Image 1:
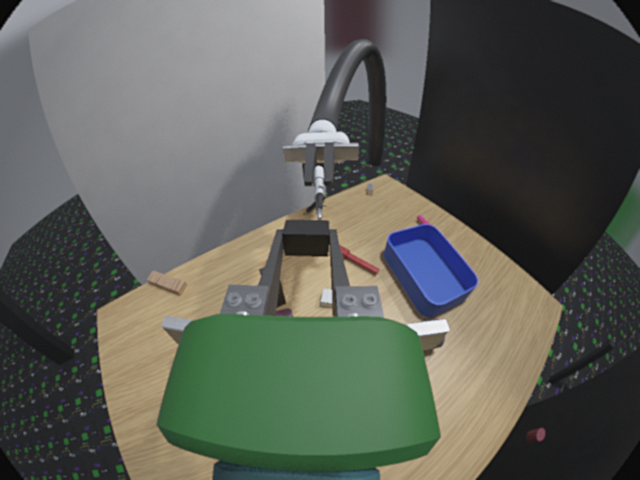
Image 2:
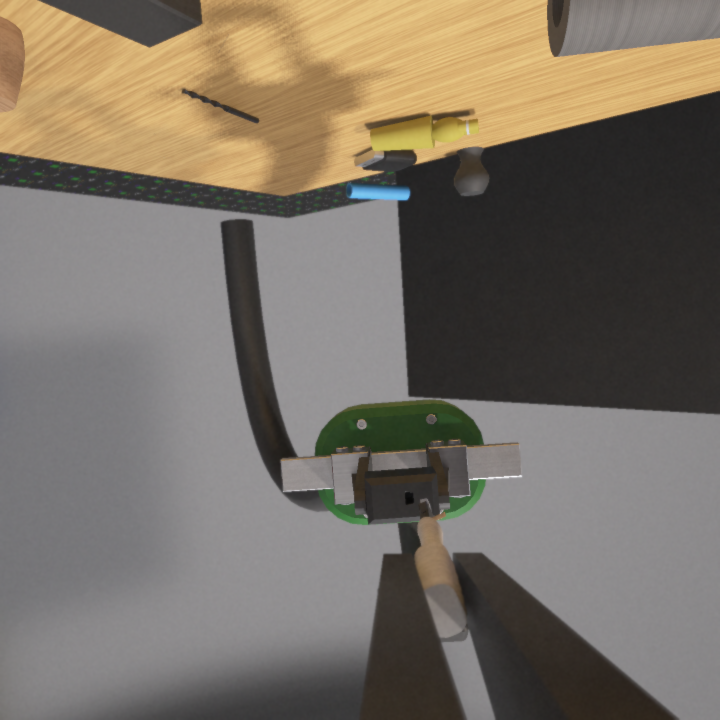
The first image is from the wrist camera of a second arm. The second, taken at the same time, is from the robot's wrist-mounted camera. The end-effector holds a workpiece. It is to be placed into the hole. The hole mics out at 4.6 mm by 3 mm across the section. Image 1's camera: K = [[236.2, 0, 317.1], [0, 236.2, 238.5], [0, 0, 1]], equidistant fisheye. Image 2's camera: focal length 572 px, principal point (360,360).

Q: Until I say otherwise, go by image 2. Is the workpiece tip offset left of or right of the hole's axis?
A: Right
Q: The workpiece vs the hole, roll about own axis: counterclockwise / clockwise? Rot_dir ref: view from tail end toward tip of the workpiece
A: Counterclockwise
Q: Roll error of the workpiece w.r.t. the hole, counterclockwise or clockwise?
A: Counterclockwise
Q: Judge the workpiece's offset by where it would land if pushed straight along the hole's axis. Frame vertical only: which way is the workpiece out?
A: Toward the top
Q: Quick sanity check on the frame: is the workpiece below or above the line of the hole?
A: Above
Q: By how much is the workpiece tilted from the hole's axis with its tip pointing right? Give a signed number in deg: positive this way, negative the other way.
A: +3
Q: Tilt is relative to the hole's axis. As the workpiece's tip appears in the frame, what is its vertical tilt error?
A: Tip tilted up
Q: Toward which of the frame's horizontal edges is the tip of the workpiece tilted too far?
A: Toward the top edge
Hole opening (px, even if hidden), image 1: (311,229)
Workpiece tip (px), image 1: (319,219)
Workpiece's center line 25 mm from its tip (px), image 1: (319,199)
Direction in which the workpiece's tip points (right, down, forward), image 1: [0.01, 0.65, -0.76]
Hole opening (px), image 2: (409,498)
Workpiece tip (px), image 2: (425,504)
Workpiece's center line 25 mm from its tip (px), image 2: (429,528)
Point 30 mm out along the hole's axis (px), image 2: (416,521)
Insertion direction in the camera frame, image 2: [0.02, 0.01, 1.00]
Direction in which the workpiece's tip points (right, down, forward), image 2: [0.07, -0.02, 1.00]
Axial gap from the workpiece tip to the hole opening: 13.2 mm
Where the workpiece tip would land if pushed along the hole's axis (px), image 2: (421,494)
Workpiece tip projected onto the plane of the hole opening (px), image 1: (319,231)
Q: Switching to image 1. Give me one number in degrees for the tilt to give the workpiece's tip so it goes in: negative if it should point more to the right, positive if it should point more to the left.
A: +3°
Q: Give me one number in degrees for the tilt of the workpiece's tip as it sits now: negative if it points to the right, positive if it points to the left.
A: -3°
